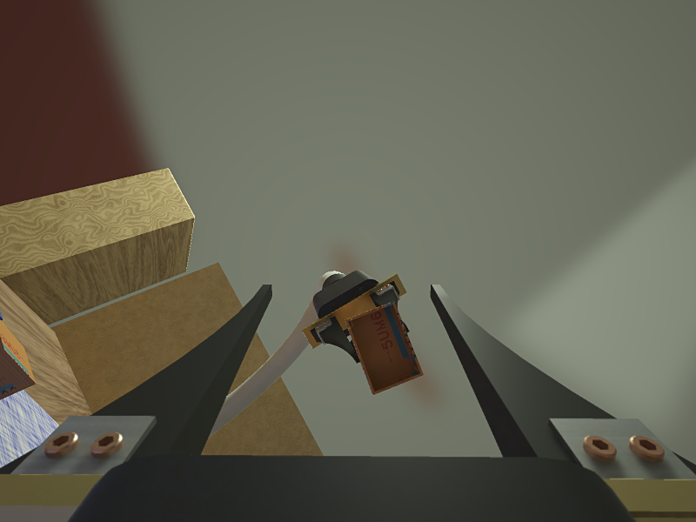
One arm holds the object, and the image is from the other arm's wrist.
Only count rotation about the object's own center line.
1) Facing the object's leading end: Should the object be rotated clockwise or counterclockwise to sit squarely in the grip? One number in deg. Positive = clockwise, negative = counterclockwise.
-10
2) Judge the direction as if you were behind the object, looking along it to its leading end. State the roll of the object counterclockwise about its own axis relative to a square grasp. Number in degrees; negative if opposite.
10
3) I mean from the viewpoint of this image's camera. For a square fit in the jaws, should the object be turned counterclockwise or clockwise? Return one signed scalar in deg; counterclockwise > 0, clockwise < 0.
10
